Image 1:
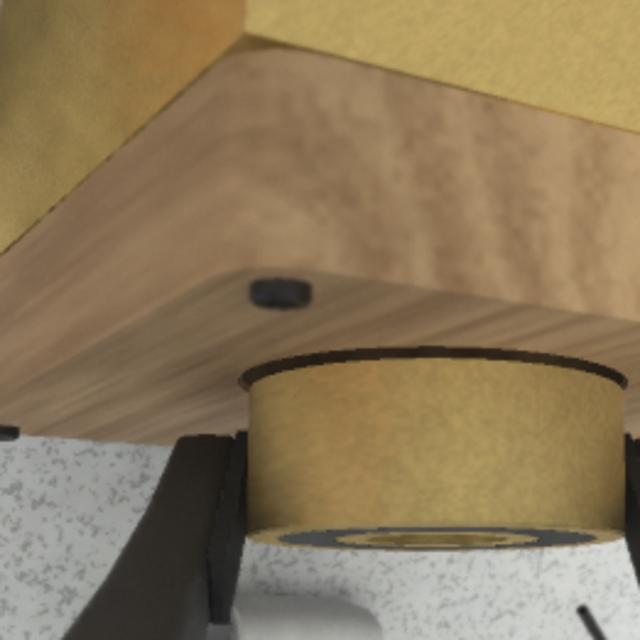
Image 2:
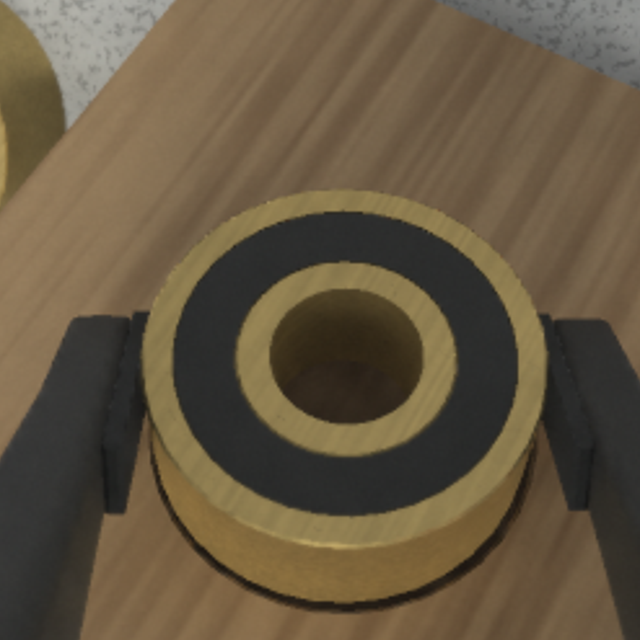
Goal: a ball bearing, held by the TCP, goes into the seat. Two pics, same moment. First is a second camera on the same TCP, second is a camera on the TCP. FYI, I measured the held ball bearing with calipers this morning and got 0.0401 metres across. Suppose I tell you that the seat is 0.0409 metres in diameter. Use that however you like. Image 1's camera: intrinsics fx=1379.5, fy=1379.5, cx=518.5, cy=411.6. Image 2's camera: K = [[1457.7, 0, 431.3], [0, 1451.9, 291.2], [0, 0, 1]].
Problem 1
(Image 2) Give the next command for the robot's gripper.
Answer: It's lined up and straight, so slide it straight in.
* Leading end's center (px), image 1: [437, 395]
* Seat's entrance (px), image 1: [434, 386]
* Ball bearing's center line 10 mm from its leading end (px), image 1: [437, 487]
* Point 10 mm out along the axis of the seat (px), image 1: [434, 478]
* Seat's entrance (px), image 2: [345, 426]
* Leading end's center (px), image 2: [342, 422]
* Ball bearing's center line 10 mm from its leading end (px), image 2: [345, 380]
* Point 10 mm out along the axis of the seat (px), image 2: [348, 384]
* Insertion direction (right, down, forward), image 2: [-0.08, 0.51, 0.86]
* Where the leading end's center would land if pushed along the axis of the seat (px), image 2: [342, 426]
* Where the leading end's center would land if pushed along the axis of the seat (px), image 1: [437, 386]
